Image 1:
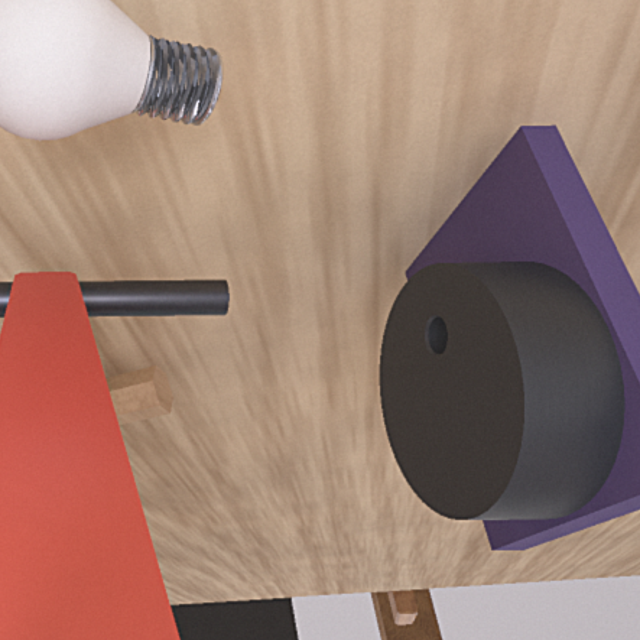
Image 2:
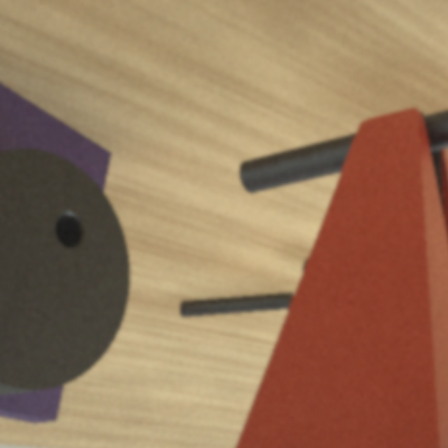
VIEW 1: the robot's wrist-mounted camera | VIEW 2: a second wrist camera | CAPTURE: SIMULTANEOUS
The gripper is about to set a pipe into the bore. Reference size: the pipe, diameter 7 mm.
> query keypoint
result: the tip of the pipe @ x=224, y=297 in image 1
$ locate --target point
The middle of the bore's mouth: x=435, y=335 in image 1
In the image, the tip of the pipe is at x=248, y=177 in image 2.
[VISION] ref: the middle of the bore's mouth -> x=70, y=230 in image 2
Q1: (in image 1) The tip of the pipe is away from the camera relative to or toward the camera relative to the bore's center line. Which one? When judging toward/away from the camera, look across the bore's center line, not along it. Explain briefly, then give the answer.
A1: Image 1: tip at x=224, y=297, bore at x=435, y=335
Image 2: tip at x=248, y=177, bore at x=70, y=230
Let g be the gap along the axis, d the offset away from image 1's camera, and s the offset downward in image 1
s ≈ -8.2 mm
In image 1 it looks 35.5 mm out along the axis: 0.88 g + 0.48 d + 0.01 s = 35.5
In image 2 it looks -2.7 mm across the axis (down is positive): -0.87 d + 0.49 s = -2.7
Solving: g = 41.3 mm, d = -1.5 mm
So: toward
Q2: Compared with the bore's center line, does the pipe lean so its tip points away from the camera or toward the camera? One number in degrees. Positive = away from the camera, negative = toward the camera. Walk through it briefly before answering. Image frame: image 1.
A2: If it were straight, the pipe would be seen about 76° from end-on
It's seen about 76° from end-on
Its back end leans 76 - 76 = 0°
So: 0
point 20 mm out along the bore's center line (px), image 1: x=333, y=337
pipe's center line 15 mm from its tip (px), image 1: x=147, y=298
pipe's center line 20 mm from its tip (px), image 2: x=334, y=156
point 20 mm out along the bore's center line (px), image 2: x=143, y=213
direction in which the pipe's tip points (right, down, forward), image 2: [-0.91, 0.21, 0.35]
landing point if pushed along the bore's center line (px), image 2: x=94, y=213
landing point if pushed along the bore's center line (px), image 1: x=439, y=293
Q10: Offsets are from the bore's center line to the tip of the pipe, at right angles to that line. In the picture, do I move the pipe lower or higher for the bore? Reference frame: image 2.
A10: Move it lower in the picture.
